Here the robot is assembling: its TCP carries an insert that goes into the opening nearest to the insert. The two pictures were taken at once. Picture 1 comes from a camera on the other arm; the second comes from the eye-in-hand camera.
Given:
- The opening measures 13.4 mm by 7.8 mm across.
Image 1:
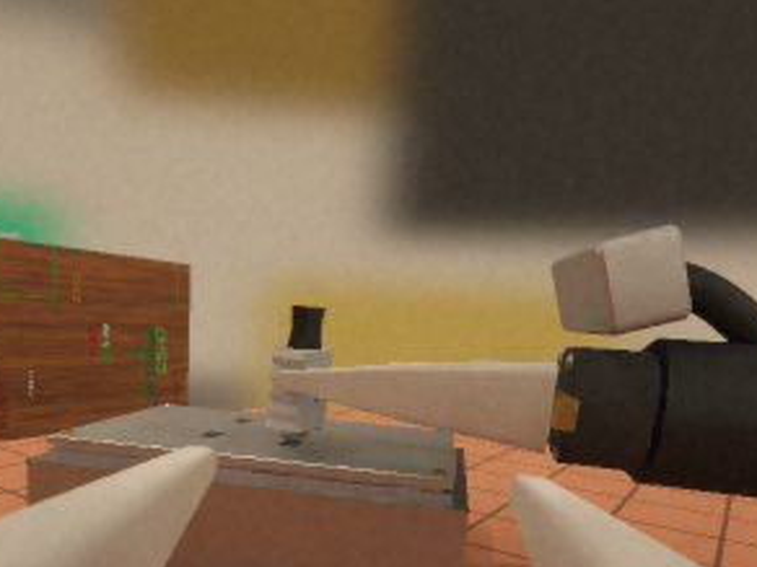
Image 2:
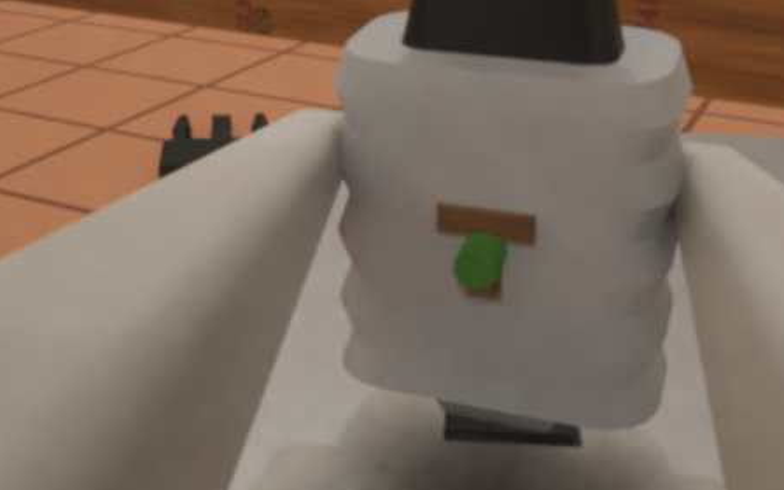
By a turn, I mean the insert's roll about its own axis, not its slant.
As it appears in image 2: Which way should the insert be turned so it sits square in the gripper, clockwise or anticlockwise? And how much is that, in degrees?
anticlockwise, 11 degrees
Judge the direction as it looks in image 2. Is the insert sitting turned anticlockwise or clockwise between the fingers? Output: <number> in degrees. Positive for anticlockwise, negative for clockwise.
-11
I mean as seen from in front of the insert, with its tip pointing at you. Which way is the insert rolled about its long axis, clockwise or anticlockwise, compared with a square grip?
anticlockwise
